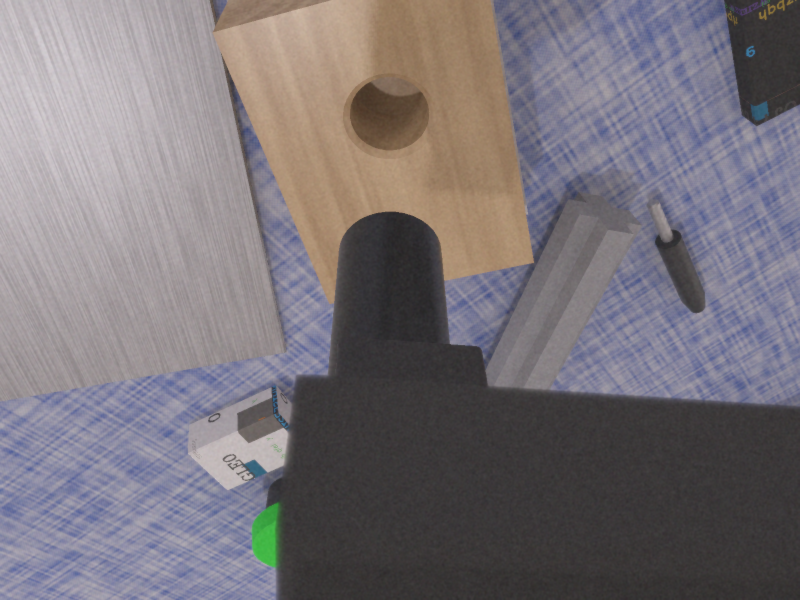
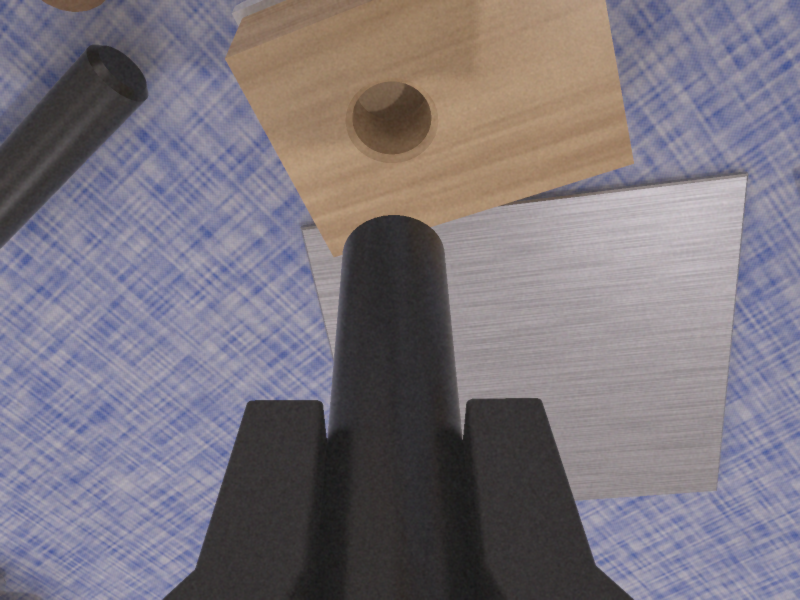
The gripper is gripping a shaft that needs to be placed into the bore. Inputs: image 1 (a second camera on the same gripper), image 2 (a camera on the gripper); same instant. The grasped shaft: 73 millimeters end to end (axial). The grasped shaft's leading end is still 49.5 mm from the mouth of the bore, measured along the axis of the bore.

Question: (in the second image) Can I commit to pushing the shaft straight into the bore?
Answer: Yes. It's lined up and straight, so slide it straight in.
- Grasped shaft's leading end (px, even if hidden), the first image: (390, 247)
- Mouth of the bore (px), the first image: (389, 118)
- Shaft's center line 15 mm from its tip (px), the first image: (390, 303)
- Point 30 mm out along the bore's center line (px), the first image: (389, 188)
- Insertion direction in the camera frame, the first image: [-0.01, -0.66, 0.75]
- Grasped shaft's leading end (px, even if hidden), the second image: (393, 250)
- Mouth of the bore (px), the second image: (391, 122)
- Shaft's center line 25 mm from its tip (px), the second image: (394, 349)
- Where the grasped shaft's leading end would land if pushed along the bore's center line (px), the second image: (391, 122)
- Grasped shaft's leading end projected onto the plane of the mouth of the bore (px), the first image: (389, 118)
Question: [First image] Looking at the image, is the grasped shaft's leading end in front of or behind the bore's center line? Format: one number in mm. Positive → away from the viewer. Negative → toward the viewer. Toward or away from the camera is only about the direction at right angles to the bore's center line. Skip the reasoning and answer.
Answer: 0.0
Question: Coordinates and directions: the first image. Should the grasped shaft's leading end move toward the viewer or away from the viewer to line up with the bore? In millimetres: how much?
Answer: 0.0 mm
